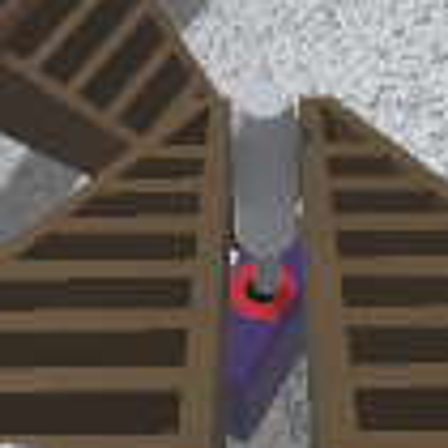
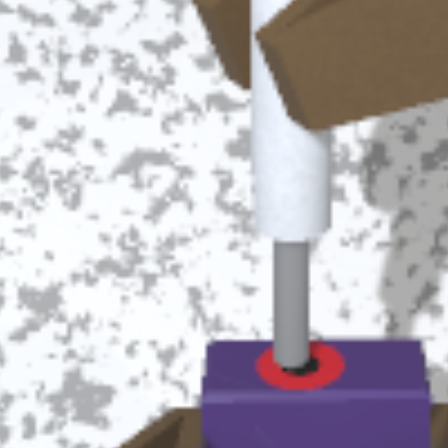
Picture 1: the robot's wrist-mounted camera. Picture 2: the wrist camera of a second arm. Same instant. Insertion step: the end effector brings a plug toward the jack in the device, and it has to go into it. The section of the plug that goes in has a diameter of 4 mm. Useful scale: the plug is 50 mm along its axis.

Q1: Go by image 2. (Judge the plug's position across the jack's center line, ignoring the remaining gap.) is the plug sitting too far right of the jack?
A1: no
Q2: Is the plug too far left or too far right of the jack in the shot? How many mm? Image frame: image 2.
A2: Left, 1 mm
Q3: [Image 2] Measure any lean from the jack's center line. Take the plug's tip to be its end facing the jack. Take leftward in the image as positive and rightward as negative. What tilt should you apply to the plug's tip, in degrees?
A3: -2°
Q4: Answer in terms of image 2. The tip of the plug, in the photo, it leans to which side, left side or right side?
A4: left
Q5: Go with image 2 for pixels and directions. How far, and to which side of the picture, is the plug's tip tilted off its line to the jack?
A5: 2° to the left
